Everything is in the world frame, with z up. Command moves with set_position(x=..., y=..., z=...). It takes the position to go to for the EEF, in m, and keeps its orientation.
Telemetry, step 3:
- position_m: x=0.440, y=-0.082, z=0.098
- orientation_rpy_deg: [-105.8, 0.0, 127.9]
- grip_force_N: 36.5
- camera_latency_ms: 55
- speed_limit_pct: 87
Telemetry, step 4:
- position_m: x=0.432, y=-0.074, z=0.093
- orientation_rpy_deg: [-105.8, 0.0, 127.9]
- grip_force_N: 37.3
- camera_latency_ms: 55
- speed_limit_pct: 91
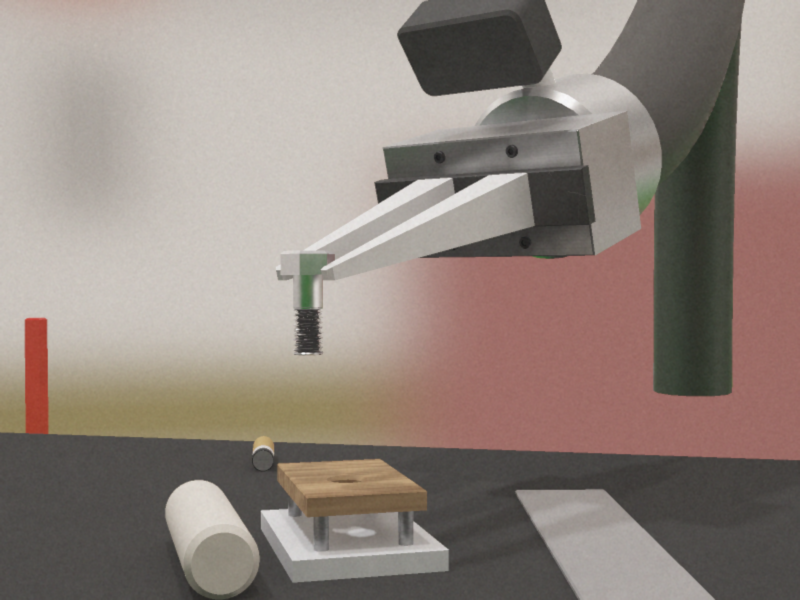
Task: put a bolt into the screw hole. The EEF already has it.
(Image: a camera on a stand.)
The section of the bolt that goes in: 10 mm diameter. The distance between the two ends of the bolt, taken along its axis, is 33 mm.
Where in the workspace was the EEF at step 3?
x=0.440, y=-0.082, z=0.098
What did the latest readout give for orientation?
[-105.8, 0.0, 127.9]
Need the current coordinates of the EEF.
x=0.432, y=-0.074, z=0.093
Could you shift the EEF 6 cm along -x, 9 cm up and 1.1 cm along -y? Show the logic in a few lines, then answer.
Now at x=0.432, y=-0.074, z=0.093
Move by x=-0.060, y=-0.011, z=0.090
x: 0.432 - 0.060 = 0.372
y: -0.074 - 0.011 = -0.085
z: 0.093 + 0.090 = 0.183
So: set_position(x=0.372, y=-0.085, z=0.183)
